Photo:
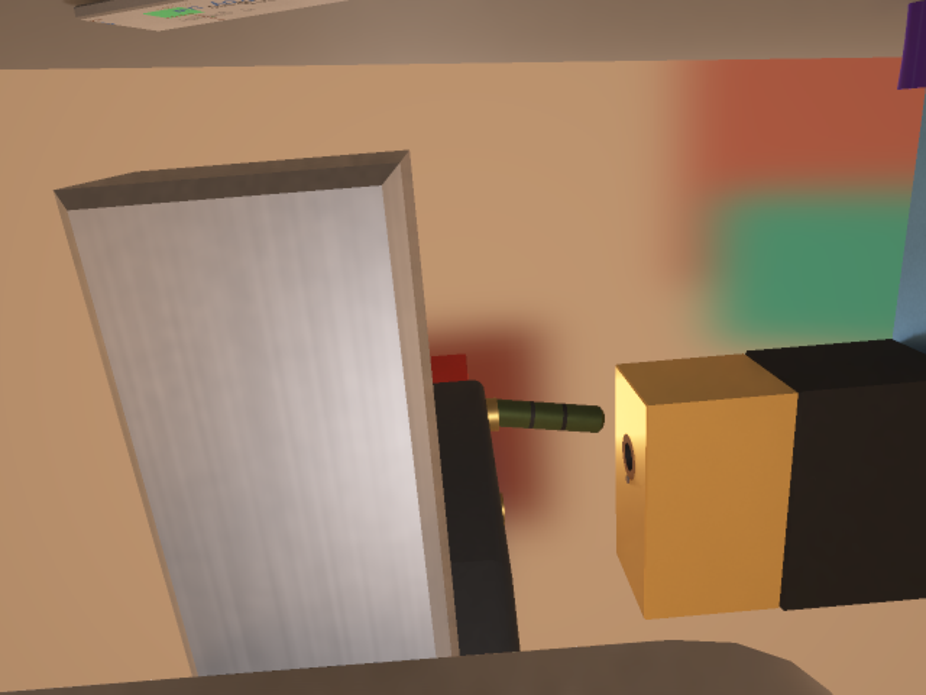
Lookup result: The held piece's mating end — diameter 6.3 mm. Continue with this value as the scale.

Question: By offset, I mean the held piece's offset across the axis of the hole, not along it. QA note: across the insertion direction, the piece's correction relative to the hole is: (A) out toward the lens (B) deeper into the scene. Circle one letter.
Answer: B
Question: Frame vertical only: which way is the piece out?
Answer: Toward the top
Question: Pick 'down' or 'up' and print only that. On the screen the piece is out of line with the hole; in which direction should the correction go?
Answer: down
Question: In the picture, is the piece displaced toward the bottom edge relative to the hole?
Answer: No
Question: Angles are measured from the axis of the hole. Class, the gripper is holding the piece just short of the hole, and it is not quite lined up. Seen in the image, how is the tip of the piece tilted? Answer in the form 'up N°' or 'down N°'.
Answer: down 8°
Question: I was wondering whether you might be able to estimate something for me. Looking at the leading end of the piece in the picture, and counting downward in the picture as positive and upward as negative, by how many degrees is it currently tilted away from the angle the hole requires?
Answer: +8°
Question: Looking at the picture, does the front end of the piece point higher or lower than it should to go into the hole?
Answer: lower
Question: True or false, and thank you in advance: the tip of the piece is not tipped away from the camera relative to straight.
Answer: False
